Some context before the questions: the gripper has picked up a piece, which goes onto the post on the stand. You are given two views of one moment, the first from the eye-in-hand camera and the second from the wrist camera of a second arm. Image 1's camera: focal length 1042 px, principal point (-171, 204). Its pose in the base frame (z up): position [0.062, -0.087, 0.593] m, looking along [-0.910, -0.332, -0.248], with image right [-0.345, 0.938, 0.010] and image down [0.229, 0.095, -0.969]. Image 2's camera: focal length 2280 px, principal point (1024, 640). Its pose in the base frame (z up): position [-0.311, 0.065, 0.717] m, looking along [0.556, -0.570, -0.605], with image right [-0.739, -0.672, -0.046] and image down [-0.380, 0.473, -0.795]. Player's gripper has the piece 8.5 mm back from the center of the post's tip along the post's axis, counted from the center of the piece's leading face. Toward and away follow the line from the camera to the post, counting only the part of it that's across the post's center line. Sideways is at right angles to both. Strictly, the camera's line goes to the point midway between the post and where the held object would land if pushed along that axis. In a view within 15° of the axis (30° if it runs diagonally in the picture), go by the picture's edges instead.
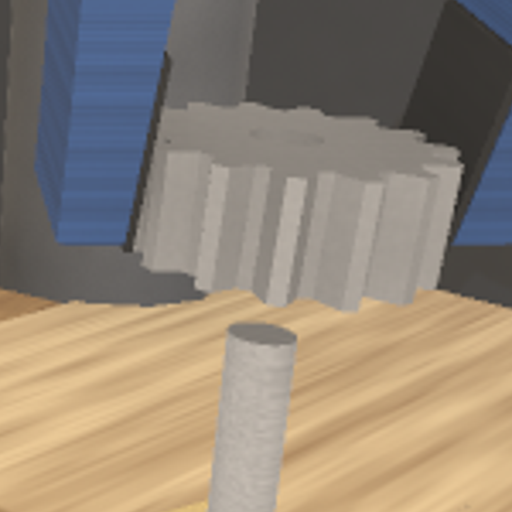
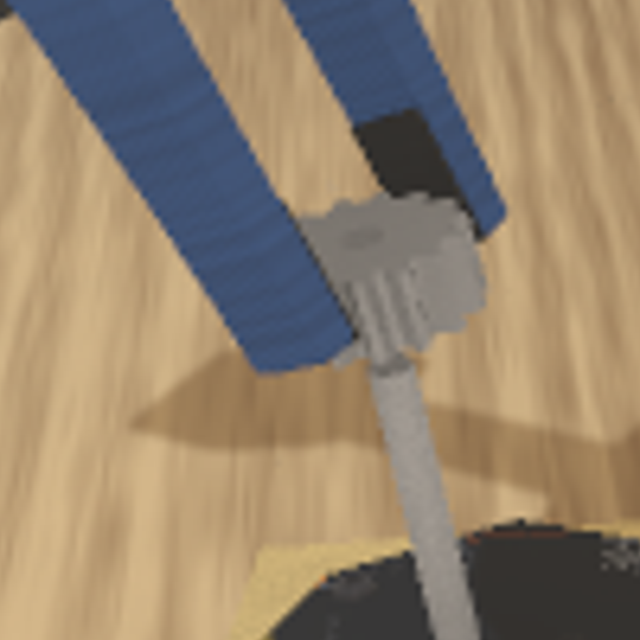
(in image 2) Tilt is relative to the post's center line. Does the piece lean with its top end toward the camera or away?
away
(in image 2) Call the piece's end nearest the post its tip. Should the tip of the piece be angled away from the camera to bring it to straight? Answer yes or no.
yes
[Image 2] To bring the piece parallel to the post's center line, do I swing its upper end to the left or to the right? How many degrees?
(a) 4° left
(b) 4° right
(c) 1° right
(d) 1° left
b
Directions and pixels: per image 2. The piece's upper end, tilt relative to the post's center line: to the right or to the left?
Left
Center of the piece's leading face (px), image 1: (267, 249)
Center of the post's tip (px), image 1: (262, 333)
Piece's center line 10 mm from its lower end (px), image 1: (283, 154)
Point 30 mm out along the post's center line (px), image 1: (298, 35)
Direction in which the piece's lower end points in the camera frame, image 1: [-0.02, 0.95, 0.32]
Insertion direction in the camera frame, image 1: [-0.01, 0.97, 0.25]
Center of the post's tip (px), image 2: (390, 364)
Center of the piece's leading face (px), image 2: (383, 314)
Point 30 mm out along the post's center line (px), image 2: (342, 172)
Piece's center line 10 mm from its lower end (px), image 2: (363, 250)
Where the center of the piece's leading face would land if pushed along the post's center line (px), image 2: (396, 366)
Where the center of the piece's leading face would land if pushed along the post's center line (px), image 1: (258, 329)
